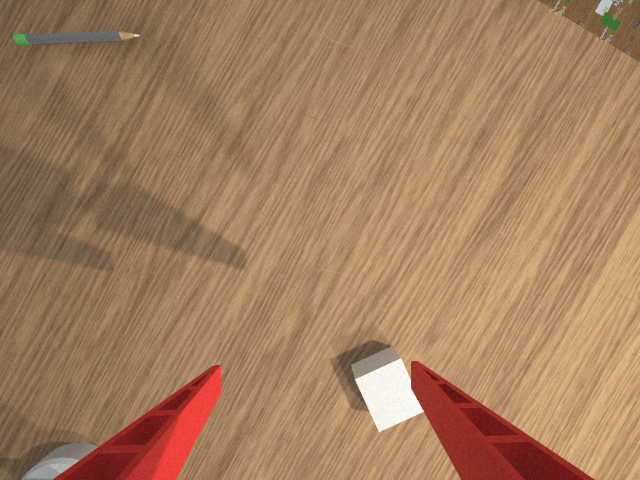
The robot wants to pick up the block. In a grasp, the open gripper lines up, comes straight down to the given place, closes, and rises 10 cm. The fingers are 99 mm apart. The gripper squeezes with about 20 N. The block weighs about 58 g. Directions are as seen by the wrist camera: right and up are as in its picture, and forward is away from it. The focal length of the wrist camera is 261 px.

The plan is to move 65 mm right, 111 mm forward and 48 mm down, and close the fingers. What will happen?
It's held firmly, and lifts cleanly.
